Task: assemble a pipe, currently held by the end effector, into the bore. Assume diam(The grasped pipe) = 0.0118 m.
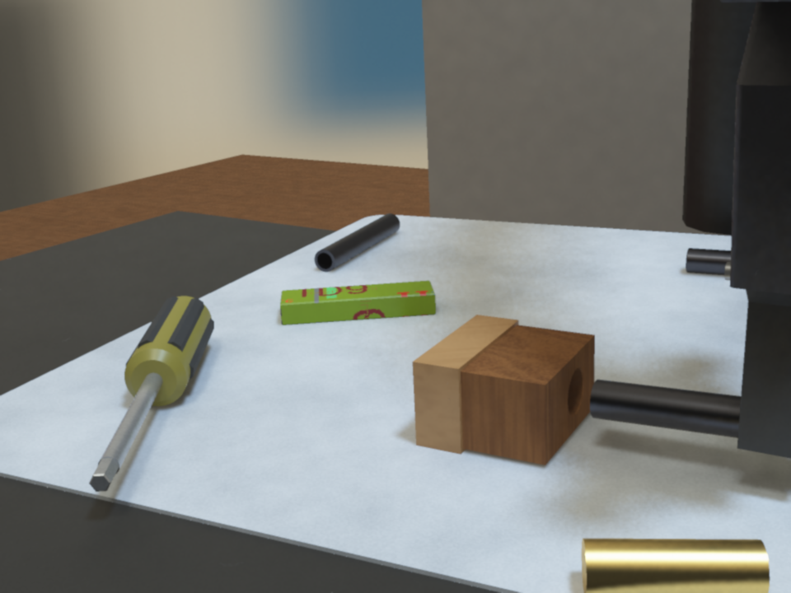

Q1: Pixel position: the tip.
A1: (596, 398)
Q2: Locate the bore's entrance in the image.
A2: (576, 391)
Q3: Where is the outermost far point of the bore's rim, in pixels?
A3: (583, 392)
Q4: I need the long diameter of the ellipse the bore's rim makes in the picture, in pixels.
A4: 47 px
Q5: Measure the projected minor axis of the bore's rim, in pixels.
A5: 14 px
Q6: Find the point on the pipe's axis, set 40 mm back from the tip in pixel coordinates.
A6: (733, 416)
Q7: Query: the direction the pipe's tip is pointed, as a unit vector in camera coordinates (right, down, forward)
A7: [-0.87, -0.07, 0.48]
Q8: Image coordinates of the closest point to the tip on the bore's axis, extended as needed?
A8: (603, 396)
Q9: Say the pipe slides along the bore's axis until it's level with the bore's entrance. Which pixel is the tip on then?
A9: (567, 394)
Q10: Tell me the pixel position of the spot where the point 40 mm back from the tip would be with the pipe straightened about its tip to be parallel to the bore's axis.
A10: (733, 420)
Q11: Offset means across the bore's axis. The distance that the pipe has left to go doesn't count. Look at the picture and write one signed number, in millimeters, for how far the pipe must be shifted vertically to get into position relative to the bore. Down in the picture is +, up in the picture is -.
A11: -1.1 mm
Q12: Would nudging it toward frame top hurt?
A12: No
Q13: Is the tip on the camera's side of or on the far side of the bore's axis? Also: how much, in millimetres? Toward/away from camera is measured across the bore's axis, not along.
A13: Camera's side, 8.0 mm
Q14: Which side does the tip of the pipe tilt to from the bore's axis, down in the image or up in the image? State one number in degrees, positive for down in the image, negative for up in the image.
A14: 2
